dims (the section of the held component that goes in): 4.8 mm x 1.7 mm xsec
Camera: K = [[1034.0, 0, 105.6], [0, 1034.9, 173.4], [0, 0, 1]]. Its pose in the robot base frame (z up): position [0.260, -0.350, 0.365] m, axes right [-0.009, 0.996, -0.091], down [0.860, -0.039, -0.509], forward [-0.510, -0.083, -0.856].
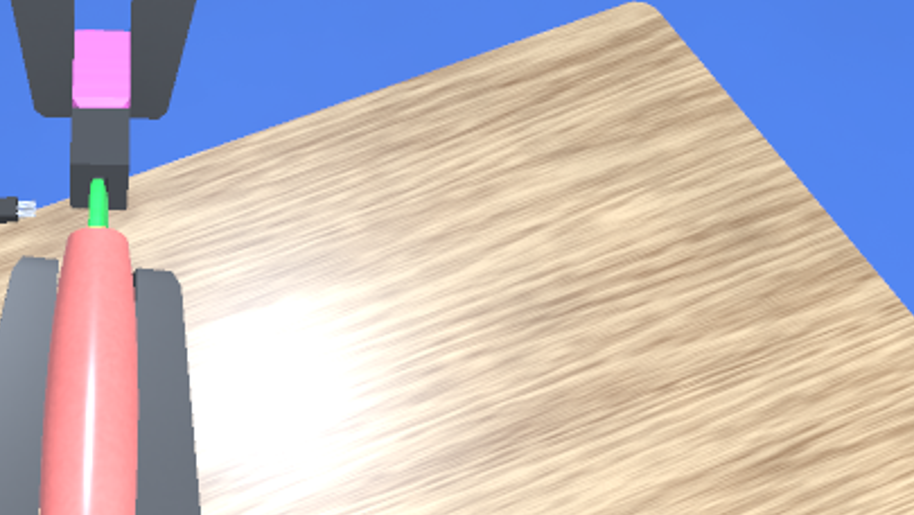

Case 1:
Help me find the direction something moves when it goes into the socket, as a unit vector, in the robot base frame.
[-1.00, 0.00, -0.06]
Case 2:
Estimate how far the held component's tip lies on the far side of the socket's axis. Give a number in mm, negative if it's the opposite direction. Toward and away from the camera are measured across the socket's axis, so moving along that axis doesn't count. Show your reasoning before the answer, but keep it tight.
Tip at (99, 187), socket at (99, 187)
Gap along the axis ≈ 1.8 mm
Pushed straight in, it lands at (99, 175)
Its miss has a component of 12.1 px to the near side
Scale that way ≈ 4.28 px/mm
Offset = 12.1 / 4.28 = 2.8 mm
Final answer: -2.8
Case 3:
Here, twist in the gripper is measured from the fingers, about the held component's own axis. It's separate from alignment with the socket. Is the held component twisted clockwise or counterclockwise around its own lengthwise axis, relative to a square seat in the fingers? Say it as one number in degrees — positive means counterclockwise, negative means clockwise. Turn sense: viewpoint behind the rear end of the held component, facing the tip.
19
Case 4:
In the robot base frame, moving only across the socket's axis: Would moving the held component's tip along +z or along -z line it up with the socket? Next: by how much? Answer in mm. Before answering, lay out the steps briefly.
Move right ≈ -0.1 mm, along [0.01, 0.99, -0.11]
Move to the far side ≈ 2.8 mm, along [0.06, -0.11, -0.99]
z: -0.1 × -0.11 + 2.8 × -0.99 = -2.8 mm
Final answer: -z, 2.8 mm
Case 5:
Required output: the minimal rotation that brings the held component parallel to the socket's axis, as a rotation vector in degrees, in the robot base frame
[0, 0, 1]
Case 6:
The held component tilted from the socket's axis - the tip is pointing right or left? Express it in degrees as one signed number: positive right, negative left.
1
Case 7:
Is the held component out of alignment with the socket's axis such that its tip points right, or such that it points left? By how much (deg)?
Right, 1°
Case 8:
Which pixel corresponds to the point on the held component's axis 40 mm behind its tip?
(87, 505)
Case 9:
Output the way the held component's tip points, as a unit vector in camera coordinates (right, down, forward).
[0.03, -0.83, 0.56]
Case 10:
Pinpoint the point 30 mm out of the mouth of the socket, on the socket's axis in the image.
(94, 408)
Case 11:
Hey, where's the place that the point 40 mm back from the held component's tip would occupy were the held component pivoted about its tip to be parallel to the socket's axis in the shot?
(93, 505)
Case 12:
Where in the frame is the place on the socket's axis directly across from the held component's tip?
(98, 199)
